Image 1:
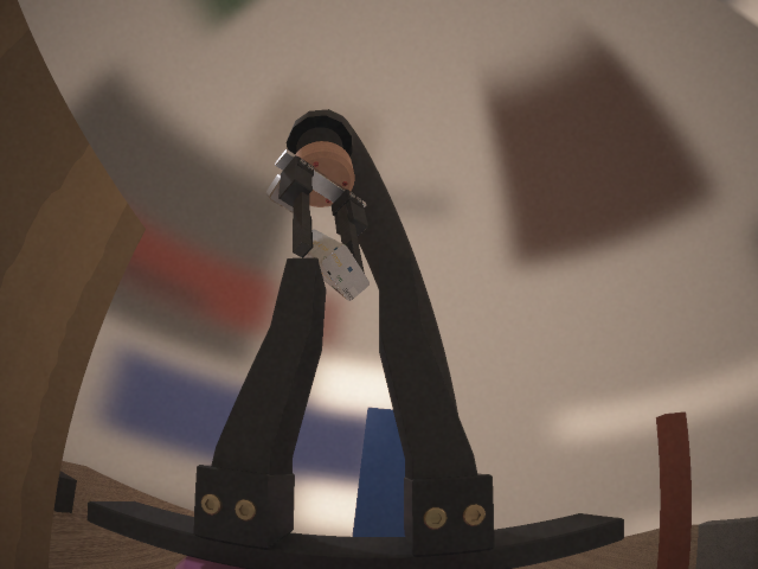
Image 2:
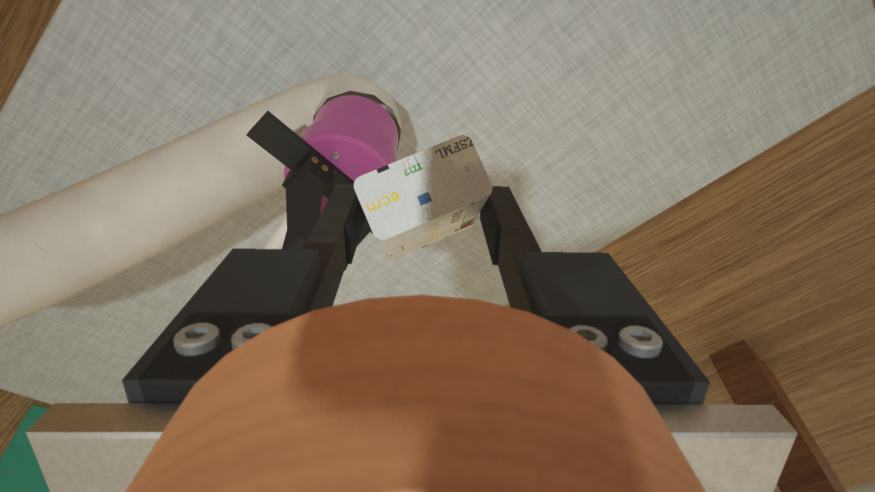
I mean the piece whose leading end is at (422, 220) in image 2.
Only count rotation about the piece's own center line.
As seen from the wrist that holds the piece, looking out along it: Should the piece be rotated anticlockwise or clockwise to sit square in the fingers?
clockwise
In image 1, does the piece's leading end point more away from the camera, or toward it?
toward
